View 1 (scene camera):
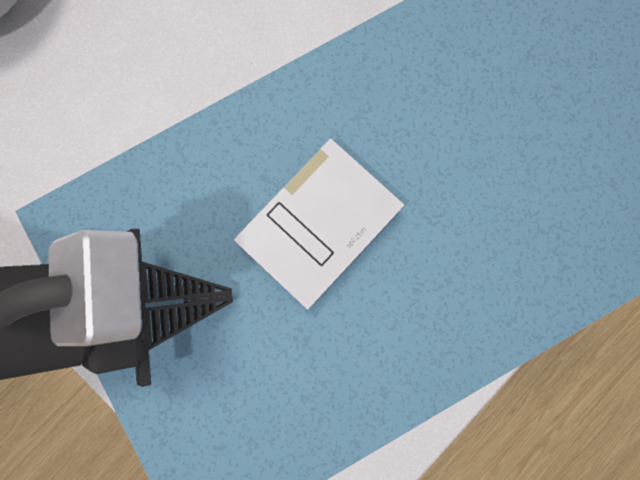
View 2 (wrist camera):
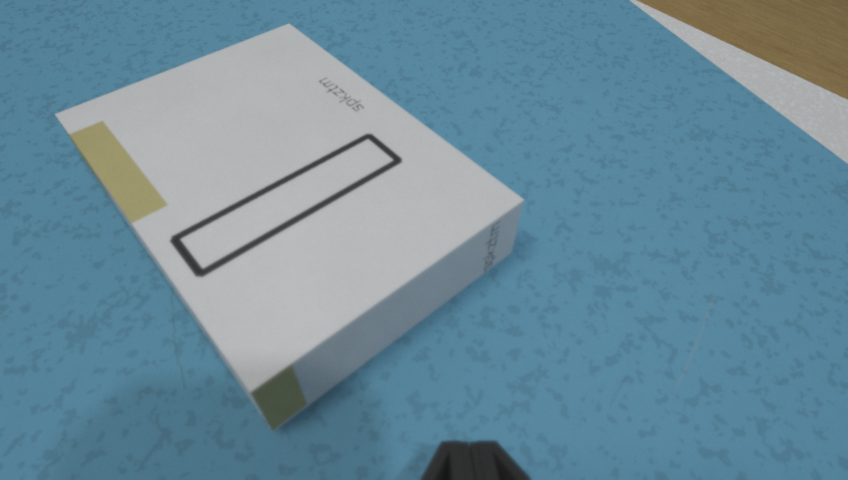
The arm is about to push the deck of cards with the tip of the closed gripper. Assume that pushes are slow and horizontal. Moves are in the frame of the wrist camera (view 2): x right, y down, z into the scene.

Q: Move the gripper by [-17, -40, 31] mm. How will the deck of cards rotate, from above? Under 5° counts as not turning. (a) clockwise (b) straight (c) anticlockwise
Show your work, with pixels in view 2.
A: The push goes from [468, 458] to [383, 233].
In view 2, it goes mostly up.
The center of mass is at [282, 183].
The push's line passes right of the center of mass.
Pushing up, right of the center of mass, turns it counterclockwise.
Answer: c
